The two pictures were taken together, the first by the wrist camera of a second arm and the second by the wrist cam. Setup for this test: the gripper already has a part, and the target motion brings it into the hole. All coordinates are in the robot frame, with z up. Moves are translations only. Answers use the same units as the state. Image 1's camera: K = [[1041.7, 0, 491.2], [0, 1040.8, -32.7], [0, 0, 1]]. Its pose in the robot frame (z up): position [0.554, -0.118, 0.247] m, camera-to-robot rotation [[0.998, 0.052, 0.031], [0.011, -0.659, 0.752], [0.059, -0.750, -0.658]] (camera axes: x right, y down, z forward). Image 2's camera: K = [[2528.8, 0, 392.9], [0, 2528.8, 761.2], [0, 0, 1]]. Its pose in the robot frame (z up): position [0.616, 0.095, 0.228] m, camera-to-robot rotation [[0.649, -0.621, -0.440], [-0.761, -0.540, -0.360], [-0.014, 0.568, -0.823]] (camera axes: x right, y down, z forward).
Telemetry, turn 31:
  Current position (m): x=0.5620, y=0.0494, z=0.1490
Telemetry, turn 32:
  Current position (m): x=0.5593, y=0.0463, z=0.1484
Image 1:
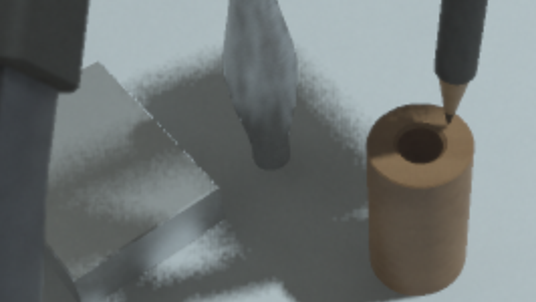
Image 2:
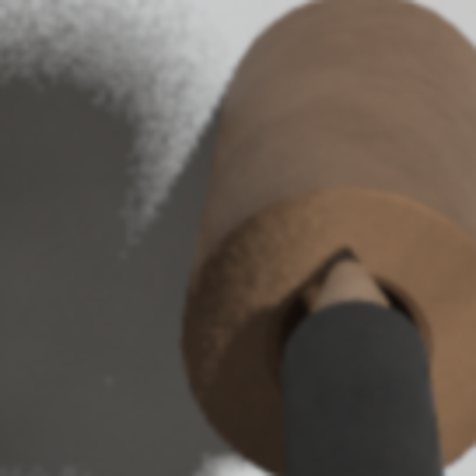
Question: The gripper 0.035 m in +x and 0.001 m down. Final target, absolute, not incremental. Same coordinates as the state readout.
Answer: x=0.5943, y=0.0463, z=0.1474
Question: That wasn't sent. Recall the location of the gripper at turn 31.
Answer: x=0.5620, y=0.0494, z=0.1490
